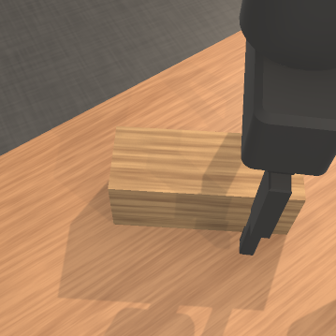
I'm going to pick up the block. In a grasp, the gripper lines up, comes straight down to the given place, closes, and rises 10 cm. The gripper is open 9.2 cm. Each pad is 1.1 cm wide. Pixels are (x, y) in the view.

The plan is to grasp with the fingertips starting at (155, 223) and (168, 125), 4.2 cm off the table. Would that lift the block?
Yes
